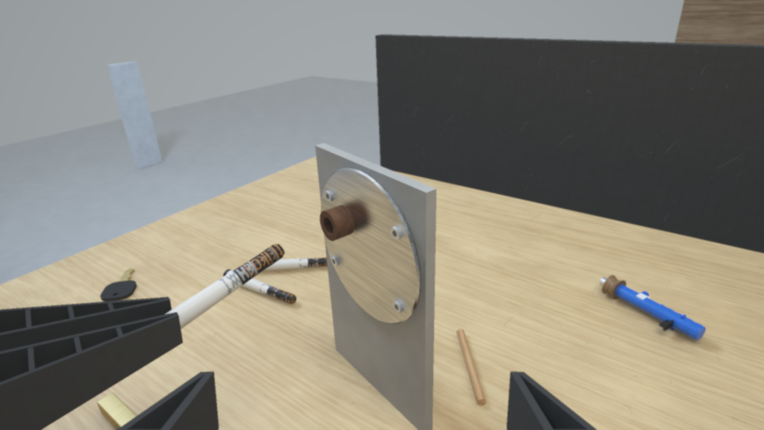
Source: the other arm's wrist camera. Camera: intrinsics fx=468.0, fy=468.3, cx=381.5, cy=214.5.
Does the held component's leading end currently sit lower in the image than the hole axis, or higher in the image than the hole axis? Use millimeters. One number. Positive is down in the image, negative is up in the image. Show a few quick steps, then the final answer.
Tip at x=281, y=248, hole at x=328, y=226
Gap along the axis ≈ 28.3 mm
Pushed straight in, it lands at x=327, y=231
Its miss has a component of 5.1 px down in the image
Scale that way ≈ 1.84 px/mm
Offset = 5.1 / 1.84 = 2.8 mm
So: 2.8

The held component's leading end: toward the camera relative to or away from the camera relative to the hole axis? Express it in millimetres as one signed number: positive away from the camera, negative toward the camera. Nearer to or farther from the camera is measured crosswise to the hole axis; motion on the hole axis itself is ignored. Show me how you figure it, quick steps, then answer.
Tip at x=281, y=248, hole at x=328, y=226
Gap along the axis ≈ 28.3 mm
Pushed straight in, it lands at x=327, y=231
Its miss has a component of 2.0 px away from the camera
Scale that way ≈ 0.81 px/mm
Offset = 2.0 / 0.81 = 2.5 mm
So: 2.5
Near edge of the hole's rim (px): x=331, y=224
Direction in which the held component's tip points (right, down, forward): [0.71, -0.51, 0.49]
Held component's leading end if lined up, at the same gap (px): x=280, y=243
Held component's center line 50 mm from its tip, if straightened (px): x=182, y=285
